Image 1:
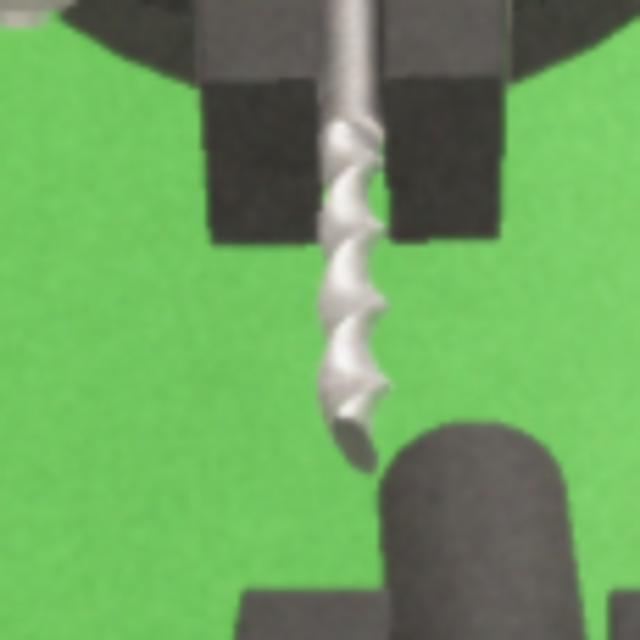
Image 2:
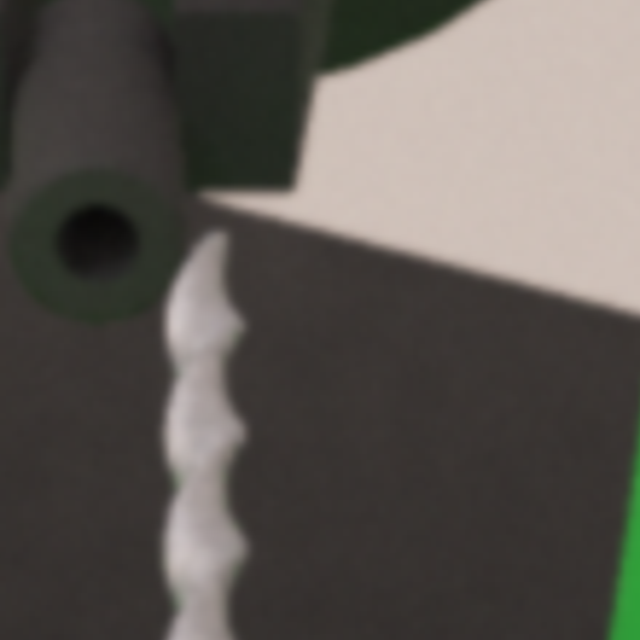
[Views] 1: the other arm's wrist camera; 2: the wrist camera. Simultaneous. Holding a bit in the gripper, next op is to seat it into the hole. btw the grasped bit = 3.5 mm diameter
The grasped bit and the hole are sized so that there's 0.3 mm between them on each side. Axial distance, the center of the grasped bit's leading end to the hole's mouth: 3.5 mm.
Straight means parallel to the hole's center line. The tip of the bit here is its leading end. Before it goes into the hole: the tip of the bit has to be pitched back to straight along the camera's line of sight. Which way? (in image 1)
Away from the lens

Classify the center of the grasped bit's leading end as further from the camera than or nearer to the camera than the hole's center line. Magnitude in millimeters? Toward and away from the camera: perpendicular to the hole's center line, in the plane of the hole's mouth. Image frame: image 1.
Nearer, 0.7 mm

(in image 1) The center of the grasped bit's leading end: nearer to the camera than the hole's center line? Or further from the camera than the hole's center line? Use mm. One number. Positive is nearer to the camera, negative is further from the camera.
+0.7

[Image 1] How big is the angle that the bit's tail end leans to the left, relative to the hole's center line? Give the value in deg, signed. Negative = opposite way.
-1

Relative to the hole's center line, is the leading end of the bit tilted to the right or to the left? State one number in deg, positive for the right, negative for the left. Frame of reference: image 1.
-1
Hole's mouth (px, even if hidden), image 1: (471, 492)
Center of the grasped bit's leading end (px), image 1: (355, 445)
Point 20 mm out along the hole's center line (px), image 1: (446, 256)
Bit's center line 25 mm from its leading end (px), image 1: (353, 221)
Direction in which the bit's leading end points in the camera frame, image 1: [0.04, 0.51, -0.86]
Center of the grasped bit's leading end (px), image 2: (205, 262)
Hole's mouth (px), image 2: (97, 243)
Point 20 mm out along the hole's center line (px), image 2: (100, 426)
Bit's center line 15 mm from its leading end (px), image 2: (206, 439)
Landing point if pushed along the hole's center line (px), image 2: (203, 233)
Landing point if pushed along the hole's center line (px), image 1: (358, 489)
